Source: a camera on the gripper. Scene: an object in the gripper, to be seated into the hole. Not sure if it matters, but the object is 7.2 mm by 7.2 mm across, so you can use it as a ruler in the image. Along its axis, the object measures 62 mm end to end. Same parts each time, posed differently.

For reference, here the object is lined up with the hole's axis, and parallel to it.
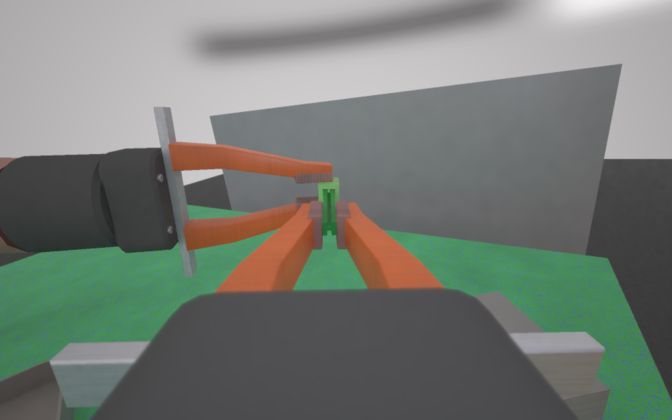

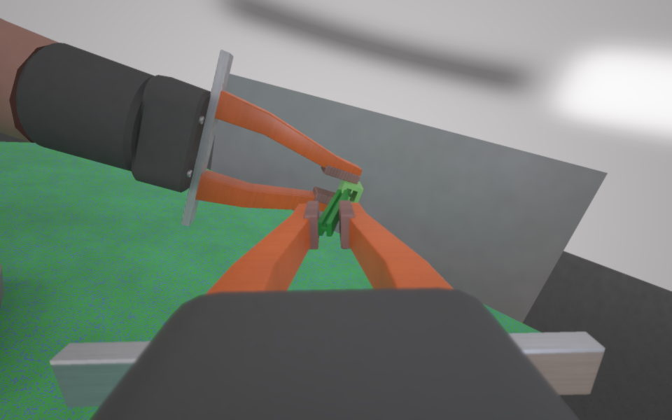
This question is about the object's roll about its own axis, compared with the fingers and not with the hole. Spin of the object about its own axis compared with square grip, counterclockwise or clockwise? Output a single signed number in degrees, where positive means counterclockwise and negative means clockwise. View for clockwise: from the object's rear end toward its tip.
0
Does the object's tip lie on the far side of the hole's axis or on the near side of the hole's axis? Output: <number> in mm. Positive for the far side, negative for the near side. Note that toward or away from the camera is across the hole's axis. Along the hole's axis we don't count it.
-4
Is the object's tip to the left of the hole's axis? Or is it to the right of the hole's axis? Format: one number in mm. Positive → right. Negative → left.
-5
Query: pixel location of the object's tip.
[343, 194]
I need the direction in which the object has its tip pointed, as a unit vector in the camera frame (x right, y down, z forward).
[0.18, -0.33, 0.93]

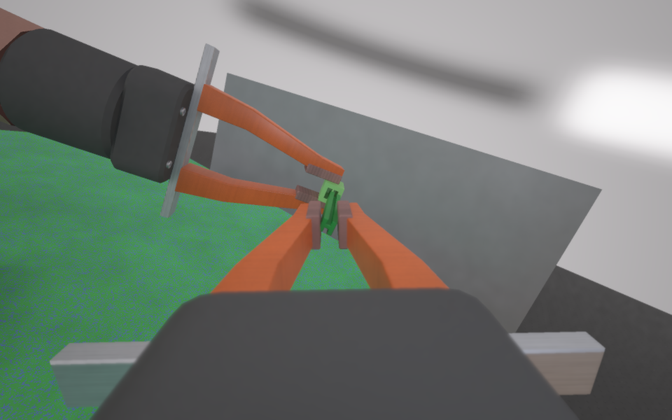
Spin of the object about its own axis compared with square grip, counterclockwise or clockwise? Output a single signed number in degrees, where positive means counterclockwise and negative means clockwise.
-26
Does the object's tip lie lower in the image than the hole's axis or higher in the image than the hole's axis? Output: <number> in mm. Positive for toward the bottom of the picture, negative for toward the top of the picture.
0
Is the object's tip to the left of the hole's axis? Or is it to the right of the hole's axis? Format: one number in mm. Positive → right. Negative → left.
2
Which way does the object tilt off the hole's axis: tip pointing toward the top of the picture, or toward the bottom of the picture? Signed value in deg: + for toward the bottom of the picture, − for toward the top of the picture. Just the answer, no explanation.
1
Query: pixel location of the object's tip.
[333, 197]
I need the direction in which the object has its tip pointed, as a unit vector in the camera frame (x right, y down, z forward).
[0.05, -0.27, 0.96]

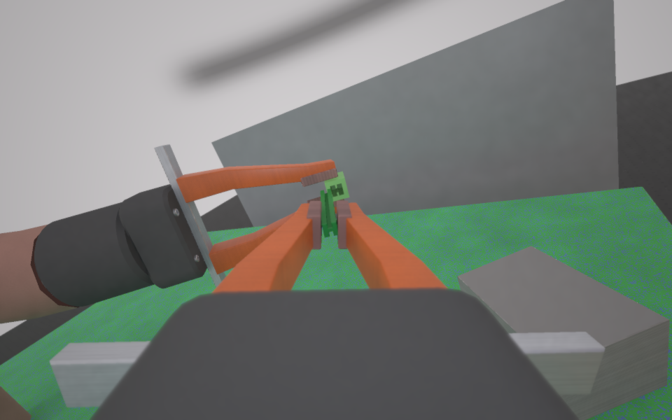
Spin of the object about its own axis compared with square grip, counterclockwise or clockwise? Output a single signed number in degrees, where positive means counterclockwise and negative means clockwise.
11
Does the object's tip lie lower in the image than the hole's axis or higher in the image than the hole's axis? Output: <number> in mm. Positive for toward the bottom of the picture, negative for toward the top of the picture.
2
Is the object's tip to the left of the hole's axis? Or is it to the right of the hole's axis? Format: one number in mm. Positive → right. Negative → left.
-7
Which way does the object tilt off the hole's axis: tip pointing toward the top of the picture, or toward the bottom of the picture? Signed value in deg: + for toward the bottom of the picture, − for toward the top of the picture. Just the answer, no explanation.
-1
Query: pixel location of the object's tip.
[326, 194]
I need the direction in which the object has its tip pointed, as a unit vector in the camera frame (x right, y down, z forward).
[-0.05, -0.33, 0.94]

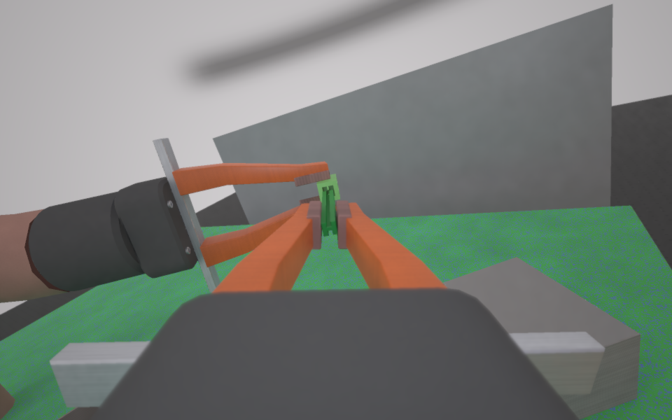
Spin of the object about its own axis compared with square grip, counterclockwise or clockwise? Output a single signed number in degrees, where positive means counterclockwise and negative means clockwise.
11
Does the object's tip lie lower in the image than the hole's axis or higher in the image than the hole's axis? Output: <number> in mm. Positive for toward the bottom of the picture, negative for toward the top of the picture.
0
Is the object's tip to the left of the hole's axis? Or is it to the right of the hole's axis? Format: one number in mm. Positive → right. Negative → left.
0
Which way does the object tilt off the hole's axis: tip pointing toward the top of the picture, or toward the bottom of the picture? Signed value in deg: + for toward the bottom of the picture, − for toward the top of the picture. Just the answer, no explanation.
0
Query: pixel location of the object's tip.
[328, 195]
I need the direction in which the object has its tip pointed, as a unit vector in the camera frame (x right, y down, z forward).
[-0.02, -0.31, 0.95]
